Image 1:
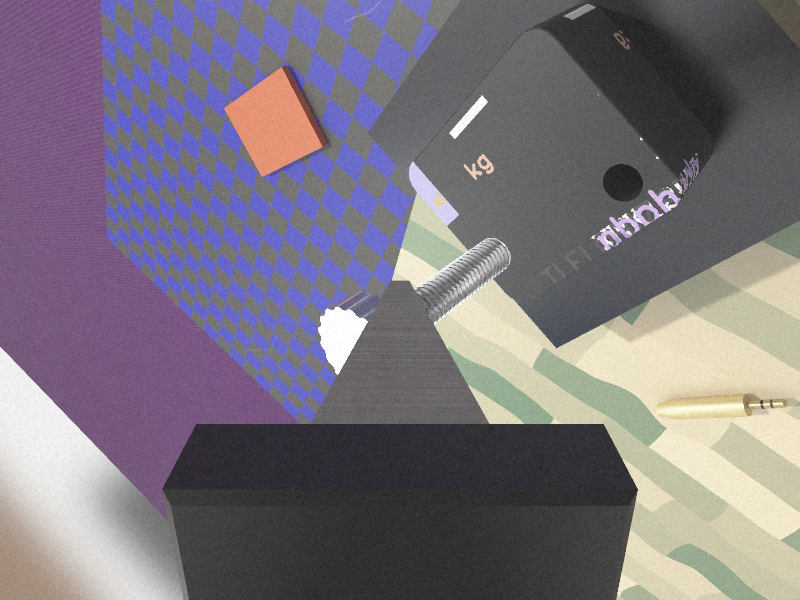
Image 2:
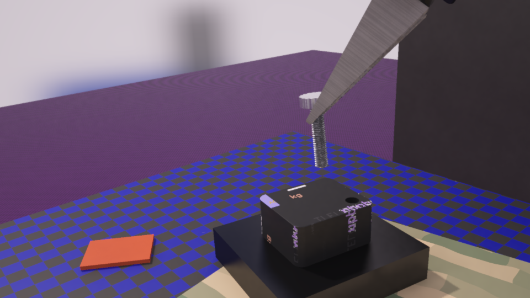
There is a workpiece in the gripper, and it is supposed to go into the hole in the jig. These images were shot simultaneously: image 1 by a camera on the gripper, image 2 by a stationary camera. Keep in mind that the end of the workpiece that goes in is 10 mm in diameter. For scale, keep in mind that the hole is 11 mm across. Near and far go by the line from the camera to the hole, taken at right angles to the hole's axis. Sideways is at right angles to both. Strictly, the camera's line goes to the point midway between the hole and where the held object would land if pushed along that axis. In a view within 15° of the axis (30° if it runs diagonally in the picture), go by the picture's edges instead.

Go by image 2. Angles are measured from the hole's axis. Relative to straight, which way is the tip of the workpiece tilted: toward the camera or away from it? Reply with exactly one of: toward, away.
toward
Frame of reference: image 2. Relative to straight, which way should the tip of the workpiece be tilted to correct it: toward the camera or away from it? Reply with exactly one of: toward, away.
away
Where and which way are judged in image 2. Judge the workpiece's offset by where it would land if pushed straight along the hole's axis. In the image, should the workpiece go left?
No
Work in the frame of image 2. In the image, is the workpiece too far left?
Yes
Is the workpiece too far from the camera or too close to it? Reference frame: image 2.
Too close to the camera, by 7.2 mm.
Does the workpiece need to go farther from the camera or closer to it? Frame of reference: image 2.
Farther from the camera, by 7.2 mm.
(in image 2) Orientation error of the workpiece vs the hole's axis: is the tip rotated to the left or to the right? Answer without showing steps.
right
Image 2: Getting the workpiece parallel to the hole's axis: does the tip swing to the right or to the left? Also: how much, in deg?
4.7° left
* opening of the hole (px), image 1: [622, 183]
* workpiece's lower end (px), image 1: [496, 253]
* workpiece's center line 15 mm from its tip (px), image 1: [463, 277]
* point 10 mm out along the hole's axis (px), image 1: [609, 197]
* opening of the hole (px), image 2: [352, 200]
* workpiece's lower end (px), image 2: [321, 165]
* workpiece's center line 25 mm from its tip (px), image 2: [318, 134]
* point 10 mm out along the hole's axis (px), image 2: [352, 188]
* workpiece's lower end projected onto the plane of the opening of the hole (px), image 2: [321, 203]
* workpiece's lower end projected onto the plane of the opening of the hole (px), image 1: [546, 205]
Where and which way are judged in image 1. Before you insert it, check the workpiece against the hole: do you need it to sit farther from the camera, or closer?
Closer
